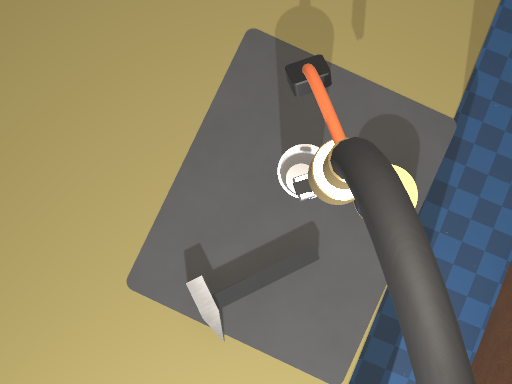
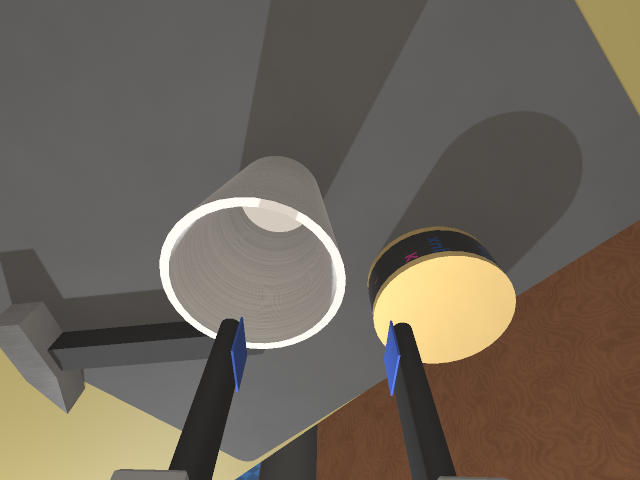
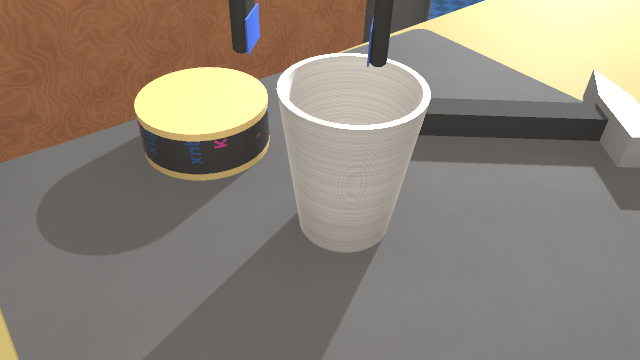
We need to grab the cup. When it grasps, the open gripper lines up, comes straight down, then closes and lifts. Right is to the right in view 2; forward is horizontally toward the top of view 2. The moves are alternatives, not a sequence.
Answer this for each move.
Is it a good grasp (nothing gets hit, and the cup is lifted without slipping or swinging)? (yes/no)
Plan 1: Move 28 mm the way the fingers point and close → no
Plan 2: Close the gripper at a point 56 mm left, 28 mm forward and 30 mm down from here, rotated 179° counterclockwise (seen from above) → yes
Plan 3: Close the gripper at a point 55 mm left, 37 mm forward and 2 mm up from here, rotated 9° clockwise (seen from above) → no
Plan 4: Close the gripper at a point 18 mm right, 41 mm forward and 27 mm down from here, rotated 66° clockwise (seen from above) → no
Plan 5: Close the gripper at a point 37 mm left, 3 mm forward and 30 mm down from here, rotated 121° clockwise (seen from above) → yes
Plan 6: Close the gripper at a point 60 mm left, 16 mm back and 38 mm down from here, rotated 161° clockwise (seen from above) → no
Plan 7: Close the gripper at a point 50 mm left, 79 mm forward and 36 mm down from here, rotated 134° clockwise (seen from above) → no
